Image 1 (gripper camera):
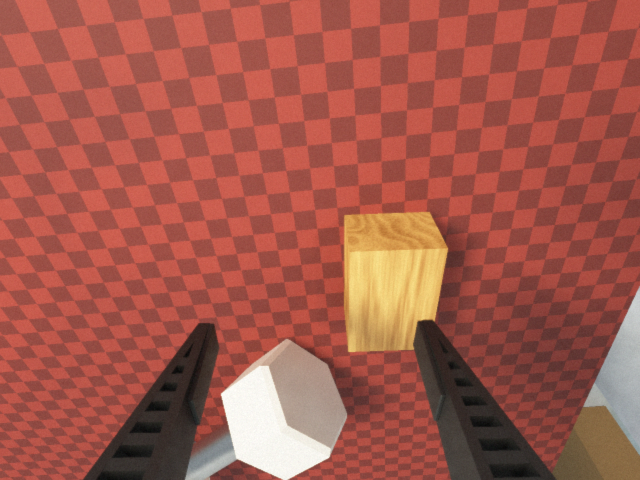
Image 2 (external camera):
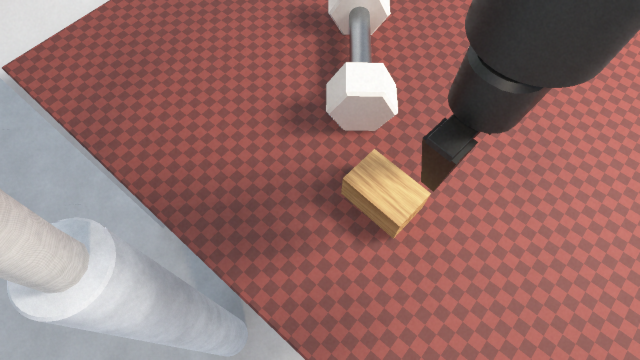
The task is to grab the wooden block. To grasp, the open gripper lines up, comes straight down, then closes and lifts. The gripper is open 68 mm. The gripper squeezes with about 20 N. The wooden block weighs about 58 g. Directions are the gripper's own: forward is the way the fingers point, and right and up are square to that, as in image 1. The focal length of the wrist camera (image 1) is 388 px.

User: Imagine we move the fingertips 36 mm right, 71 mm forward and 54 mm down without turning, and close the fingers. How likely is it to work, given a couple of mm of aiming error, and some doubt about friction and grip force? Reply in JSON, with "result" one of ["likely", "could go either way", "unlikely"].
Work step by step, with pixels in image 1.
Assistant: Open fingertips: (320, 304) and (438, 303)
Their height above the table: 10 mm
Way in: clear.
The fingers overlap it by 23 mm from their tips.
Width at the pads: 43 mm
Once gripped, the pads press on it head-on.
Weight: about 58 g
Center of mass: (387, 283), 21 mm horizontally from the middle of where it's gripped
The pads can hold that.
Answer: {"result": "likely"}
